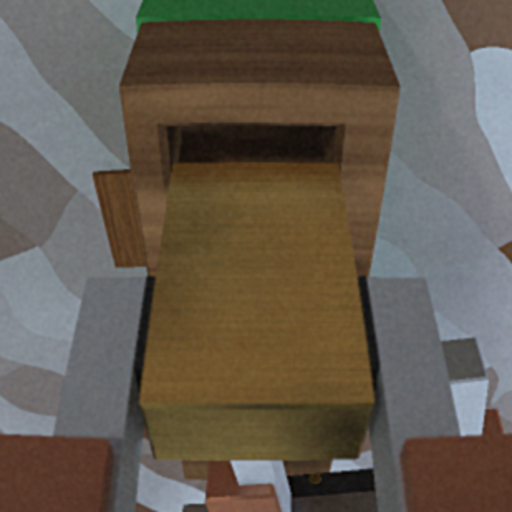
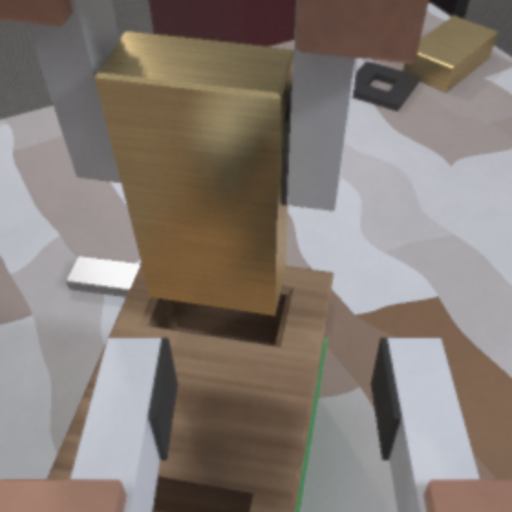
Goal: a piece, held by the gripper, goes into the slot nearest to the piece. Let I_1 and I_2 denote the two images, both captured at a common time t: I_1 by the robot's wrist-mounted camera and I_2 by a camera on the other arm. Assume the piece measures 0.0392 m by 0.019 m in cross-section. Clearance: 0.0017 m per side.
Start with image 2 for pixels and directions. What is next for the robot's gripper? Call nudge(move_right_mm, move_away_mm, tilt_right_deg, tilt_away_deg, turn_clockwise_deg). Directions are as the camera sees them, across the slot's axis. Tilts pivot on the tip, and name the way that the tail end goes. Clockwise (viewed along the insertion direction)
nudge(-0.9, 0.7, 0, 0, 0)
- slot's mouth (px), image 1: (251, 165)
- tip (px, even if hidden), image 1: (255, 192)
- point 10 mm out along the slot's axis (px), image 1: (251, 188)
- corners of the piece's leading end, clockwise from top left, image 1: (176, 164), (335, 164), (329, 219), (181, 219)
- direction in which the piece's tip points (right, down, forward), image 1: [0.00, -0.76, 0.64]
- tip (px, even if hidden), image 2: (219, 284)
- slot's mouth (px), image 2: (218, 306)
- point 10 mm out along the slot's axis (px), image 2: (216, 285)
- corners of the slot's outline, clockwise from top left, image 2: (165, 272), (287, 290), (275, 342), (146, 322)
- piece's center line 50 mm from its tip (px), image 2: (205, 140)
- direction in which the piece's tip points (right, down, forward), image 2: [-0.01, 0.55, 0.84]
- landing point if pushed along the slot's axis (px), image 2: (221, 307)
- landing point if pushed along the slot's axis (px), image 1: (255, 166)
